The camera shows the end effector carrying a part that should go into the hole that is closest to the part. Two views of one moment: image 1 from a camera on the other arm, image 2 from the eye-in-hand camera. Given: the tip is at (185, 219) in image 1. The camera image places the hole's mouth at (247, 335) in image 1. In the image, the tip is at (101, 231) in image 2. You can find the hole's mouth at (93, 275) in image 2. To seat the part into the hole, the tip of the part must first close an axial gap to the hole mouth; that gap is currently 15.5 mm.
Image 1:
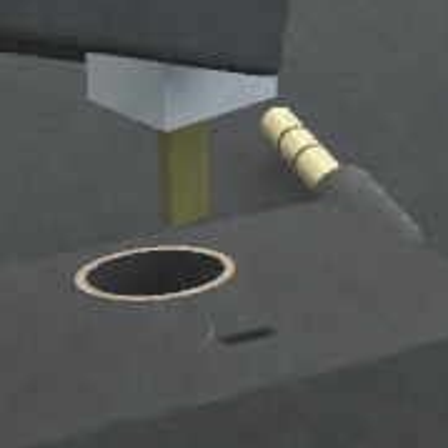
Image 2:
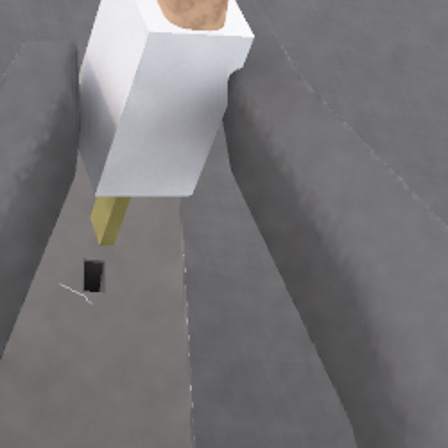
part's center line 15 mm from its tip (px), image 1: (182, 93)
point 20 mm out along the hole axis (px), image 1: (236, 170)
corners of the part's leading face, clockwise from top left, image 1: (160, 223), (197, 209), (209, 215), (172, 229)
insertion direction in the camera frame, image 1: [0.07, 0.96, 0.28]
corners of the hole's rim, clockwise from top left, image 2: (84, 260), (103, 261), (102, 291), (83, 290)
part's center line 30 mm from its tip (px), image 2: (159, 62)
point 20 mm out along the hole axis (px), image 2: (107, 175)
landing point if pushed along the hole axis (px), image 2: (91, 308)
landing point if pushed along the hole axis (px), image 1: (195, 347)

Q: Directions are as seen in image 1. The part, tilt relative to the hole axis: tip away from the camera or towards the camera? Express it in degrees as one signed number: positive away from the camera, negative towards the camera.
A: 8

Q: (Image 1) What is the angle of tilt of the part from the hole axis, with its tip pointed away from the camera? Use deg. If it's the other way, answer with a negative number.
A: 8

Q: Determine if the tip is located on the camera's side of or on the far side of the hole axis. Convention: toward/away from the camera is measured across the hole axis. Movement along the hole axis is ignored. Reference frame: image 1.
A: camera's side

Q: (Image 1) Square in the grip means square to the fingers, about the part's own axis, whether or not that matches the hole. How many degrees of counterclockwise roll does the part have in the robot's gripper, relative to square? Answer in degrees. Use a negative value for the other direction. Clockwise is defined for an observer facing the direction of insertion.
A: 15

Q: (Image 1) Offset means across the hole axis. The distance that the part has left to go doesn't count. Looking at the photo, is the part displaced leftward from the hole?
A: Yes

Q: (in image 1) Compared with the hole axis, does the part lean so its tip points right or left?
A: left

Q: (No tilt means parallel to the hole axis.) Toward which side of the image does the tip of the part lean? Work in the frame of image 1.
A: Left

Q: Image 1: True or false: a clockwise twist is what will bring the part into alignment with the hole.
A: True

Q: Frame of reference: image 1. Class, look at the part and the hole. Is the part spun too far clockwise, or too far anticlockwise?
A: anticlockwise
